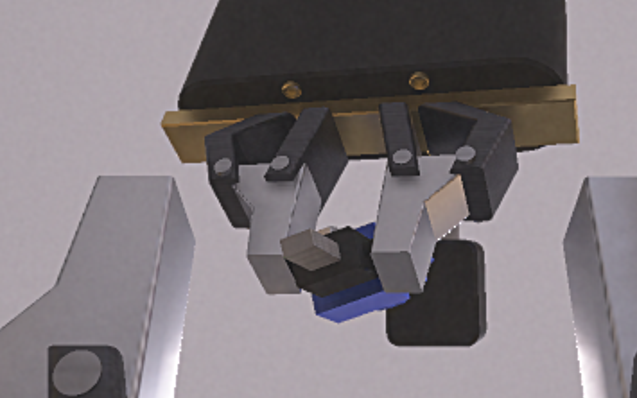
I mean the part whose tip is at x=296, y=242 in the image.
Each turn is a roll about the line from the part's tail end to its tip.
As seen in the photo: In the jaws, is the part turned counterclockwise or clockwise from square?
counterclockwise
